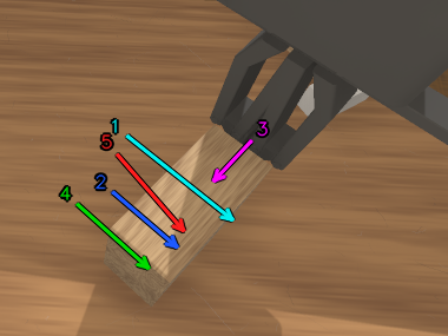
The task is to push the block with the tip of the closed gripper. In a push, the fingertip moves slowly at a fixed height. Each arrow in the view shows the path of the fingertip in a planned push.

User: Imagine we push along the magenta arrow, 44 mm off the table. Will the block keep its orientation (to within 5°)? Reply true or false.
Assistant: true
